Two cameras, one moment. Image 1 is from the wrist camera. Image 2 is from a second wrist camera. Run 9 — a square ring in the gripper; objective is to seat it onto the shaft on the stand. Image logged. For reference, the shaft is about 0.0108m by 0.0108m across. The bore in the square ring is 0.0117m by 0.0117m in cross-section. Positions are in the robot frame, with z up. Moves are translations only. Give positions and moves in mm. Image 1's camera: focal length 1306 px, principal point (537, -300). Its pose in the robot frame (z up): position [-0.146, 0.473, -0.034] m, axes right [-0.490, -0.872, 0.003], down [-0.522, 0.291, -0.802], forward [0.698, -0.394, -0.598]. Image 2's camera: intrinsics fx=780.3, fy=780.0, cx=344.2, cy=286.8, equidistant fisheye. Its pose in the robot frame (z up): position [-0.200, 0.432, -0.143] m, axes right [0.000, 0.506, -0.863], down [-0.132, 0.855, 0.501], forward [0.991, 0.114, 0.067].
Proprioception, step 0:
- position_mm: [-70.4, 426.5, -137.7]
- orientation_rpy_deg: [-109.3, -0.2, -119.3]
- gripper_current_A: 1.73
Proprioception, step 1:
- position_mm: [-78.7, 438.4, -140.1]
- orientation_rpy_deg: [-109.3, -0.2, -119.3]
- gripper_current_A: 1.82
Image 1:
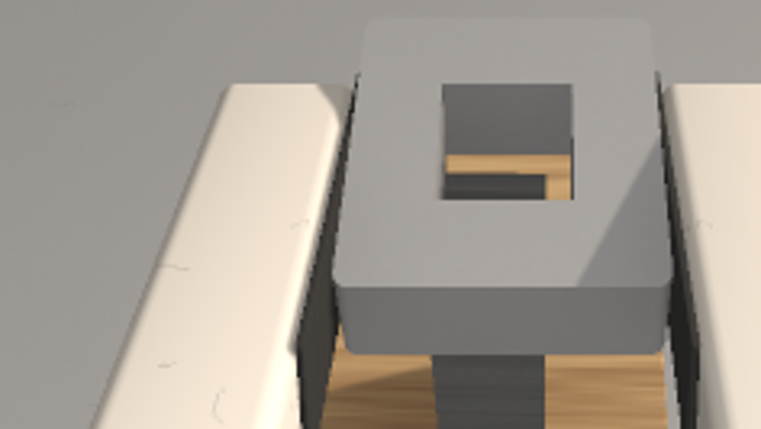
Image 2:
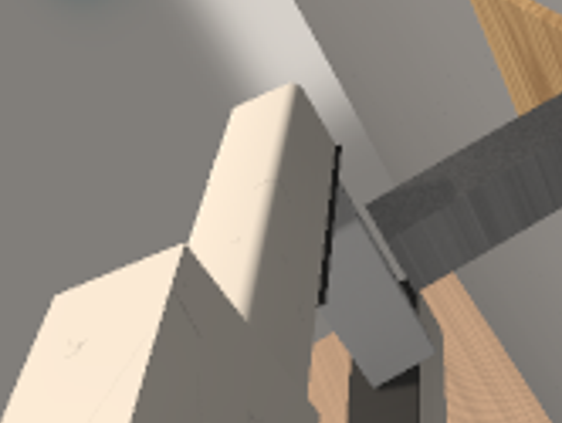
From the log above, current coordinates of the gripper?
[-78.7, 438.4, -140.1]
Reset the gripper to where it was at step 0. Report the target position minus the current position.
[8.3, -11.9, 2.4]
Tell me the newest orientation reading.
[-109.3, -0.2, -119.3]
